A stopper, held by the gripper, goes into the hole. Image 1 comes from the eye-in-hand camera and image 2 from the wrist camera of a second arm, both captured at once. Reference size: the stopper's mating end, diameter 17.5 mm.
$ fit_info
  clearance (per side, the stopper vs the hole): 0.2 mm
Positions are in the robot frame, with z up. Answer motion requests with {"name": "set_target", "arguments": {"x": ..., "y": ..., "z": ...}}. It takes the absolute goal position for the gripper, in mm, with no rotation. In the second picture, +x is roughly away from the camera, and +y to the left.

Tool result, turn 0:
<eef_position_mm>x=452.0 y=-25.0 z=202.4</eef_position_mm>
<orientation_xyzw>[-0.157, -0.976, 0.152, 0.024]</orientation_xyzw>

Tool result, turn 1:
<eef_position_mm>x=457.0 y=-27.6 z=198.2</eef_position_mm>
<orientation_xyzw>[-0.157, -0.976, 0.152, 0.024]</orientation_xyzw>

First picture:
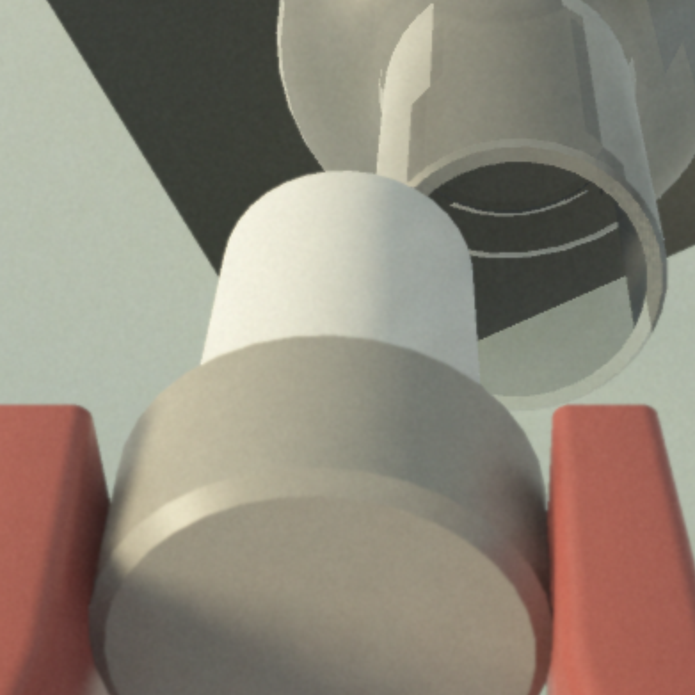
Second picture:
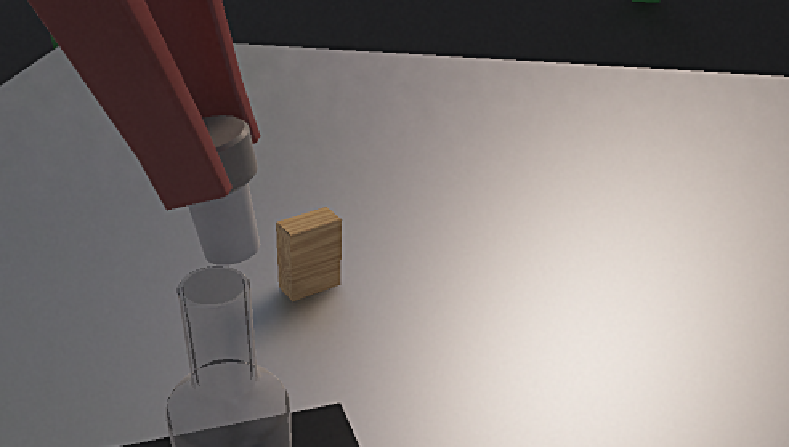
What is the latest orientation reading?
[-0.157, -0.976, 0.152, 0.024]
